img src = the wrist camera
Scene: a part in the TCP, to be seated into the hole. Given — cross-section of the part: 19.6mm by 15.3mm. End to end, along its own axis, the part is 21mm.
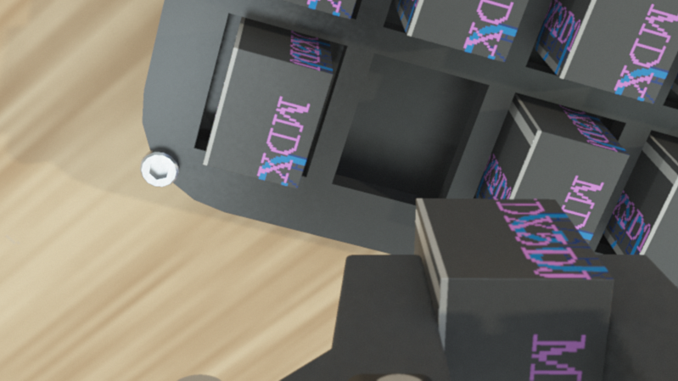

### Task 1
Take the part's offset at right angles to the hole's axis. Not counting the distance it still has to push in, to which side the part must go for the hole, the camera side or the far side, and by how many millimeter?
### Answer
To the far side, 1 mm.
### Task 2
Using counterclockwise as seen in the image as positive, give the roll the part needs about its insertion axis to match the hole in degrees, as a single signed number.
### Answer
-16
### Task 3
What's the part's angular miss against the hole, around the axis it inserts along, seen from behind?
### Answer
16 degrees counterclockwise
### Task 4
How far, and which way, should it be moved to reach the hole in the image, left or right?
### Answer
3 mm left
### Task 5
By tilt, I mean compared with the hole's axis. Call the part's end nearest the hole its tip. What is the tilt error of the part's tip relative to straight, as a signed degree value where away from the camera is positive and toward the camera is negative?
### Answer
+6°
